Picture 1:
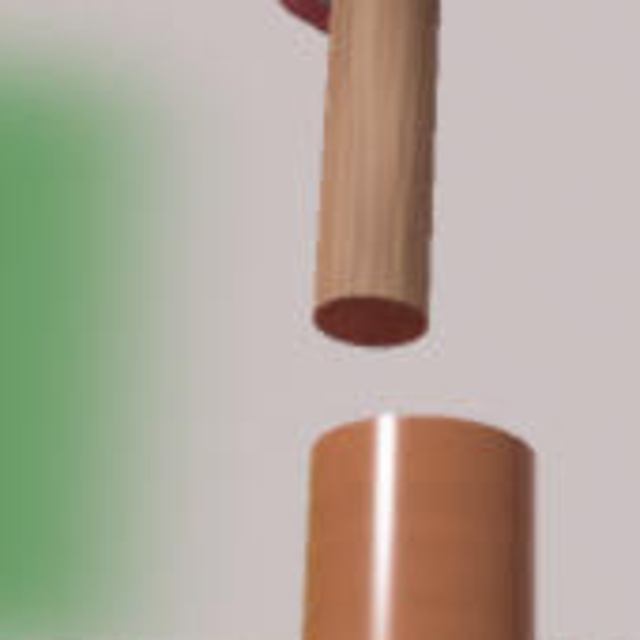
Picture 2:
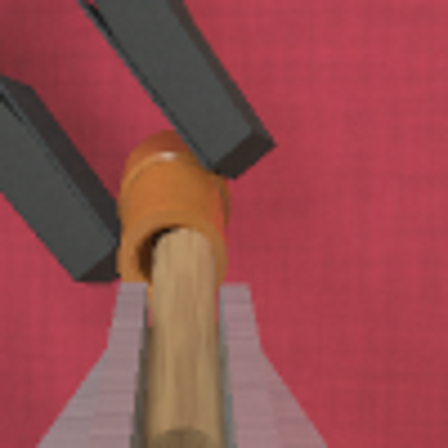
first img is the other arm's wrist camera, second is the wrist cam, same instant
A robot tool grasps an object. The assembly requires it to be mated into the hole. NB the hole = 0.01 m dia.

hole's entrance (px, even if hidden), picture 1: (424, 459)
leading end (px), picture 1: (371, 322)
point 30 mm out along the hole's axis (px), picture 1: (433, 82)
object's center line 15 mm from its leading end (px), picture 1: (379, 134)
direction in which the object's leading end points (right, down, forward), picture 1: [-0.01, 0.95, -0.30]
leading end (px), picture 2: (184, 257)
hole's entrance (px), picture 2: (172, 261)
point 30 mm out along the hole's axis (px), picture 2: (170, 344)
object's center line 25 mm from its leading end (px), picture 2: (183, 331)
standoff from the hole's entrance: 9.5 mm
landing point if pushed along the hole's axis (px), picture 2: (184, 235)
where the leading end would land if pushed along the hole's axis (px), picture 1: (366, 449)
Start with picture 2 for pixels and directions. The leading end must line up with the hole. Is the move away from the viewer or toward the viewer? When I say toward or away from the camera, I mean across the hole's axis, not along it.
away
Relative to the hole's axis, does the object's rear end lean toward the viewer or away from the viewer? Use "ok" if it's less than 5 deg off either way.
ok
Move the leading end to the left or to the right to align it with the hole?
left
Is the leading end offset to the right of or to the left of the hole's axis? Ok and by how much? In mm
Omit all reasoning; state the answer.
1.5 mm right
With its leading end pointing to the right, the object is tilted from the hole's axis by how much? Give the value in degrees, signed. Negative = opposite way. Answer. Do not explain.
0
